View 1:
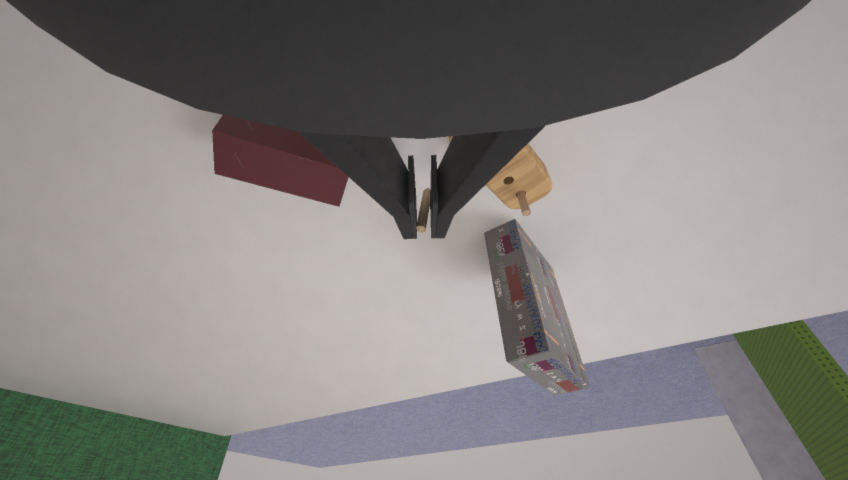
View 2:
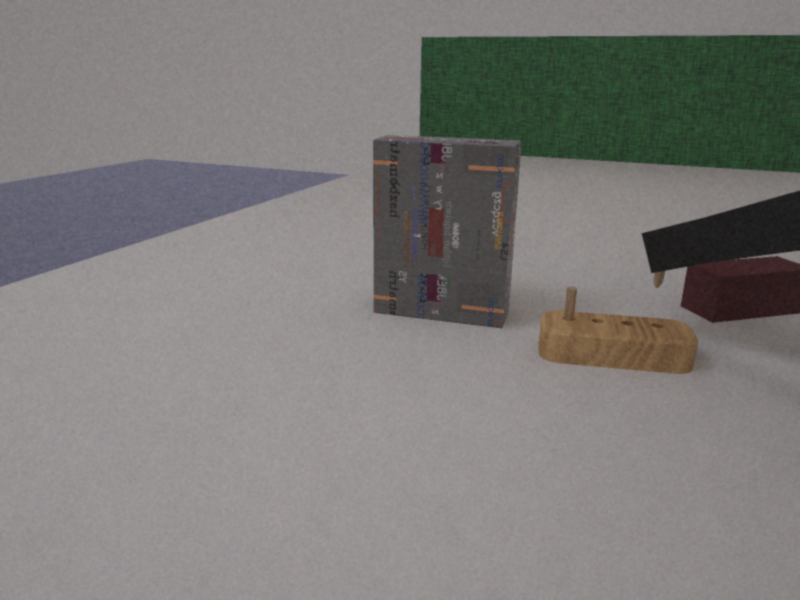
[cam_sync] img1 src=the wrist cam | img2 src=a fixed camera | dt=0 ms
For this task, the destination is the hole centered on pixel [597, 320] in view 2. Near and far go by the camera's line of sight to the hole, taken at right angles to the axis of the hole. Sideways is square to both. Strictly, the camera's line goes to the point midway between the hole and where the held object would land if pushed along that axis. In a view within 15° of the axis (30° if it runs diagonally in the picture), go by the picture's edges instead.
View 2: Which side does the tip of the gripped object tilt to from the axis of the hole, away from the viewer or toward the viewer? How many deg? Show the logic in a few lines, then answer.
If it were straight, the gripped object would be seen about 73° from end-on
It's seen about 80° from end-on
Its back end leans 80 - 73 = 7° away from the viewer, so its tip points toward the viewer
Answer: toward, 7°
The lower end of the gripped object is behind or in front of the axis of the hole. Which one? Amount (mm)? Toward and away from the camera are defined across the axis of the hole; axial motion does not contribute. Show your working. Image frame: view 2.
View 2: tip at [656, 287], hole at [597, 320]
View 1: tip at [428, 188], hole at [508, 180]
Let g be the gap along the axis, d the offset away from view 2's camera, and s the offset to the right in view 2
s ≈ 22.3 mm
In view 2 it looks 18.7 mm out along the axis: 0.93 g + 0.35 d - 0.01 s = 18.7
In view 1 it looks -36.9 mm across the axis (right is positive): -0.99 d - 0.17 s = -36.9
Solving: g = 7.8 mm, d = 33.4 mm
Answer: behind, 33.4 mm
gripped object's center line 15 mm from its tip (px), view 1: [424, 210]
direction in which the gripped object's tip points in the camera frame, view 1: [0.13, -0.76, 0.64]
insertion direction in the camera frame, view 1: [-0.02, -0.76, 0.65]
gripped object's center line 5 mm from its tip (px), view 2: [658, 277]
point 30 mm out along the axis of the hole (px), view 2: [606, 253]
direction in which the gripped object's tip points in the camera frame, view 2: [-0.12, 0.96, 0.25]
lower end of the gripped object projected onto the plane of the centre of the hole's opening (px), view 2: [654, 302]
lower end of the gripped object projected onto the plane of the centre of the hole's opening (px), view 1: [427, 178]
